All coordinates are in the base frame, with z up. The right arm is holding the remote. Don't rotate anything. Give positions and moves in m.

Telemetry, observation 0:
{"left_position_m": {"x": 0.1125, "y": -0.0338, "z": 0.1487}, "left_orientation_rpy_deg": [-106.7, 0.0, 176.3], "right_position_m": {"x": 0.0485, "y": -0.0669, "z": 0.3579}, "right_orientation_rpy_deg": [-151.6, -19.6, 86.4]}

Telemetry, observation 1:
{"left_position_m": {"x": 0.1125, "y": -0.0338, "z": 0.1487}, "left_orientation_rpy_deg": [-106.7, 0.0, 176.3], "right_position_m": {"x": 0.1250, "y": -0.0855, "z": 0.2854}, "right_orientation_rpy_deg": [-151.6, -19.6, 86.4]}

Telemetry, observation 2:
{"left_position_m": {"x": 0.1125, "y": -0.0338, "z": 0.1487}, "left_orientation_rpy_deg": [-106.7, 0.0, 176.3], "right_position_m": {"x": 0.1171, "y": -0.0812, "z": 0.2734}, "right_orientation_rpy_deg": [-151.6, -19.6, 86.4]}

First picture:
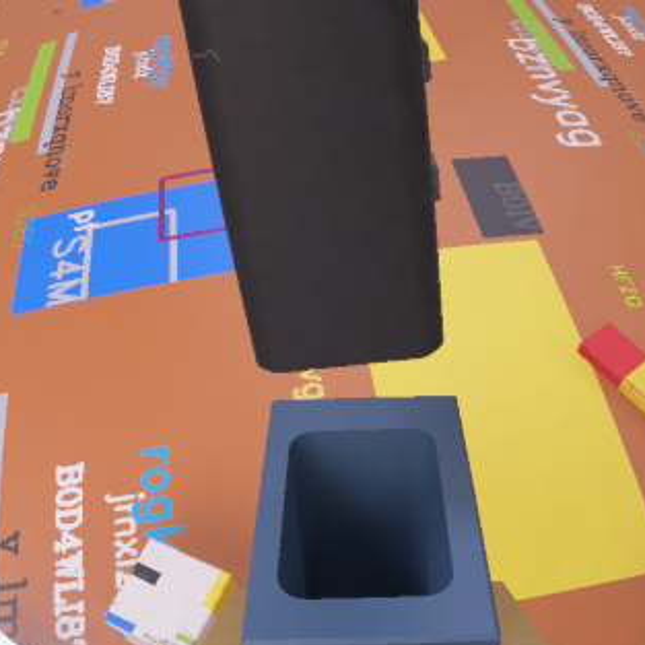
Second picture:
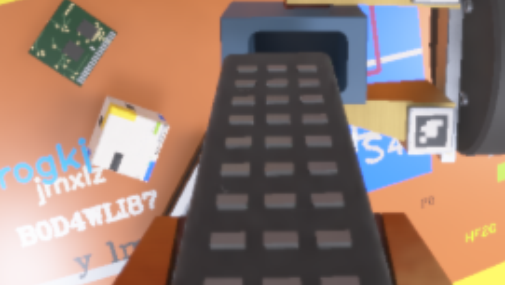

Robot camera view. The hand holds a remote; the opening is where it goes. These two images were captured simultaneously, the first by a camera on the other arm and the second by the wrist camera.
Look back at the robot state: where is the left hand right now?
{"x": 0.1125, "y": -0.0338, "z": 0.1487}
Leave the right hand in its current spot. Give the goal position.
{"x": 0.1171, "y": -0.0812, "z": 0.2734}
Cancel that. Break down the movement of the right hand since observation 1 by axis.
{"x": -0.0079, "y": 0.0043, "z": -0.0120}
